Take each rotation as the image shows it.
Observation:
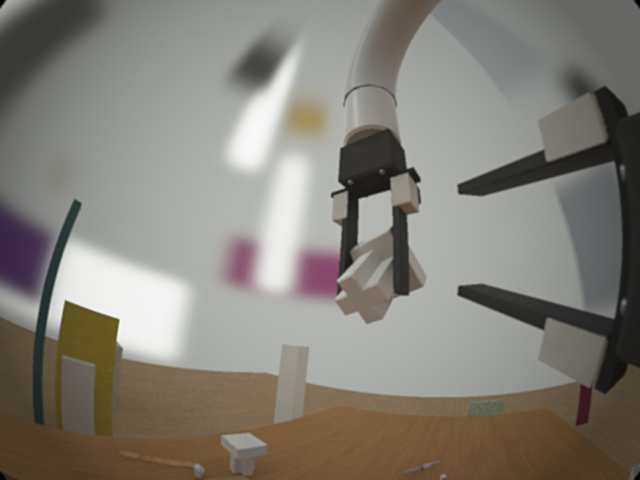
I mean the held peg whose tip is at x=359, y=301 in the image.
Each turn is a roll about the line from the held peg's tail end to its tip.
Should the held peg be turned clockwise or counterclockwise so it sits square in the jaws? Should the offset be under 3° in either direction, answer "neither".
Clockwise
